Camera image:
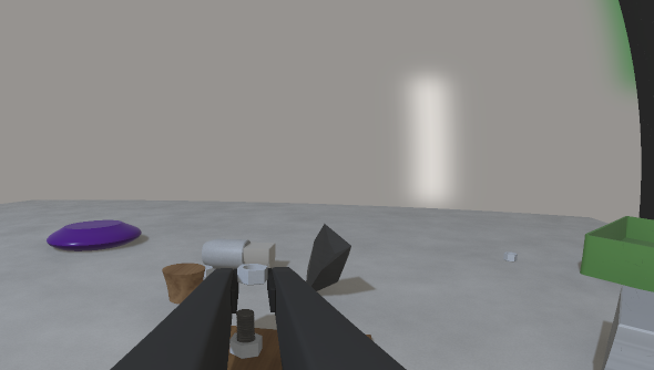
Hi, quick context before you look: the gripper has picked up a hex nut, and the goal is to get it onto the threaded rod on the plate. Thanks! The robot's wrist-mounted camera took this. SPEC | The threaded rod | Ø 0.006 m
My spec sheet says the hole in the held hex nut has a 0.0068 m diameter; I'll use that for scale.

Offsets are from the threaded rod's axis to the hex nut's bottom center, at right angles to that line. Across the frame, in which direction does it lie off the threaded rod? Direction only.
right
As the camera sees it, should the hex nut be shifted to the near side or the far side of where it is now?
the near side
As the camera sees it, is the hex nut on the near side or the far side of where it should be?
the far side
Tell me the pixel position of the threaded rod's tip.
[245, 312]
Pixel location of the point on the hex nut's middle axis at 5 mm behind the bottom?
[252, 267]
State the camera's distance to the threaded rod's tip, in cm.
11.4 cm
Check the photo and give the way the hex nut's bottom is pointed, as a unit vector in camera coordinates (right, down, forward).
[0.00, 0.99, 0.13]
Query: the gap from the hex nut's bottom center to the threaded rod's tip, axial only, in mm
6.4 mm
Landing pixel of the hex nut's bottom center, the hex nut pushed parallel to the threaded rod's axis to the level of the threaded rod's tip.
[253, 298]
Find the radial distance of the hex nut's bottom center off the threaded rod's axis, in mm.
13.1 mm
